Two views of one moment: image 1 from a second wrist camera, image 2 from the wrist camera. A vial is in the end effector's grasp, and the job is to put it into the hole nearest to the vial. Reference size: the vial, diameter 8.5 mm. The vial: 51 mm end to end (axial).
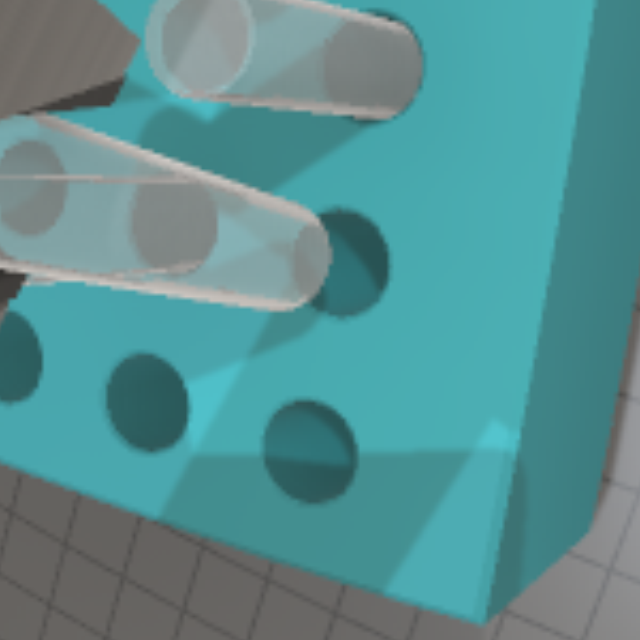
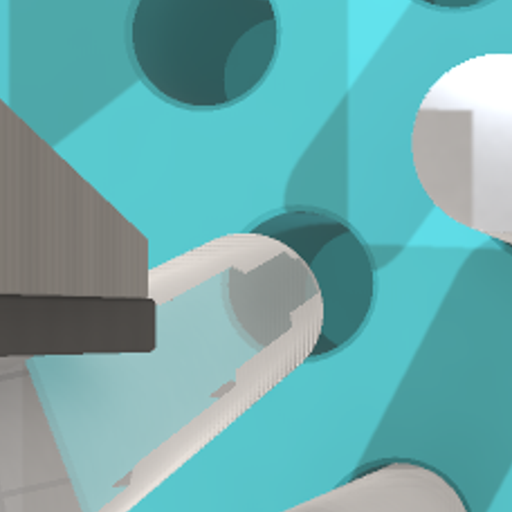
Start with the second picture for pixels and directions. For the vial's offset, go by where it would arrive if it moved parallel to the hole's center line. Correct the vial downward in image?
No
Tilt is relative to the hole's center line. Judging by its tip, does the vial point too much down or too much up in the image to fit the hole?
up
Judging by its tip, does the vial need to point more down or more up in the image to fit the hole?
down
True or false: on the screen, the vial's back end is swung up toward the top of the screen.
False
